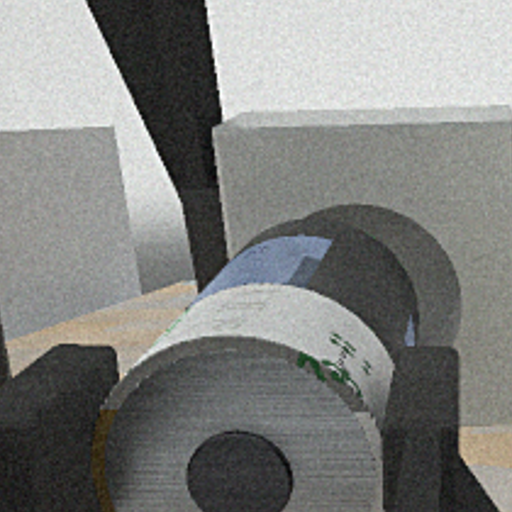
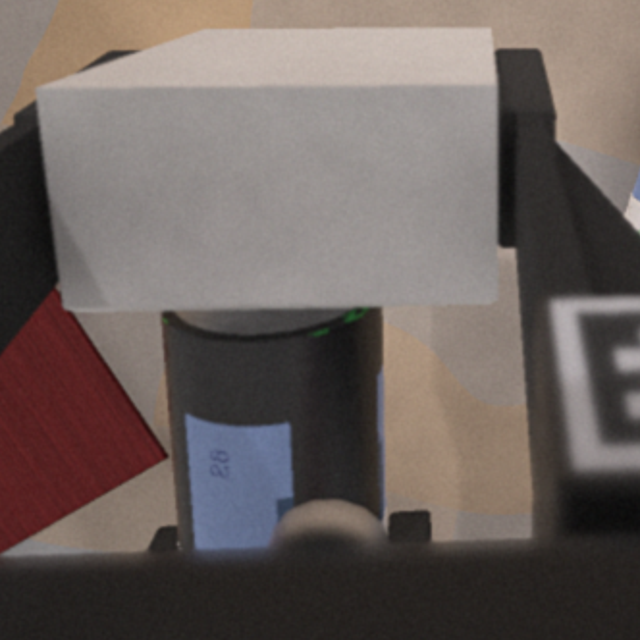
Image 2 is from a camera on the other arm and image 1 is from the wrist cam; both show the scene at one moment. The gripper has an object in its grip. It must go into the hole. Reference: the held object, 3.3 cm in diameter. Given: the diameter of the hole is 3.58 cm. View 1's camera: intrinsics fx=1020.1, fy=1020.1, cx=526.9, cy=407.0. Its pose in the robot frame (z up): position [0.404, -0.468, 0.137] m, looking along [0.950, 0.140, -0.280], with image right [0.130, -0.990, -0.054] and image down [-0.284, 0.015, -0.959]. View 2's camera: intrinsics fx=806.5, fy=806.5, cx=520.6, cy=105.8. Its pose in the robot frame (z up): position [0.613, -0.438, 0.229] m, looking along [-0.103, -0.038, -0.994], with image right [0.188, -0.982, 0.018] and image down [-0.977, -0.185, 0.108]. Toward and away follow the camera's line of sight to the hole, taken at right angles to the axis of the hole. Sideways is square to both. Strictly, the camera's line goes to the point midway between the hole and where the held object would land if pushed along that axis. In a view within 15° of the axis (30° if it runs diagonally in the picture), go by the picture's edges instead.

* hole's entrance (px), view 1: (360, 305)
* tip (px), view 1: (320, 316)
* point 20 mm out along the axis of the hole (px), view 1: (349, 340)
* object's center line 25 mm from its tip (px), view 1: (295, 367)
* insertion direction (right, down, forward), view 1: [-0.06, -0.37, 0.93]
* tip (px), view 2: (275, 287)
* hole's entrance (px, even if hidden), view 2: (310, 221)
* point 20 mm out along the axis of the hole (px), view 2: (317, 339)
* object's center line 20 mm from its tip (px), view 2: (280, 403)
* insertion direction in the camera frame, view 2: [0.00, -0.98, -0.21]
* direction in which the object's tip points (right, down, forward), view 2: [0.02, -0.98, -0.21]
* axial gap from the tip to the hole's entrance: 10 mm
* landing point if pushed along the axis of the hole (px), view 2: (271, 225)
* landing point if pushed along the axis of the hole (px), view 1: (327, 299)

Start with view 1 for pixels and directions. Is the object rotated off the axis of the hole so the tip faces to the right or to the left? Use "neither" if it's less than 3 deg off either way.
neither

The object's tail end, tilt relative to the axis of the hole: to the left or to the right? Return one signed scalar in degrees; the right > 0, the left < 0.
-1

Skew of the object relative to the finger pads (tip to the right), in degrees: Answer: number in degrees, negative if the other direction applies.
1

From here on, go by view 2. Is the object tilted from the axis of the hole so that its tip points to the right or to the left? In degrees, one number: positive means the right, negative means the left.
1

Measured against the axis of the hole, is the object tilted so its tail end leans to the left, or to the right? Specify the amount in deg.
1 deg left
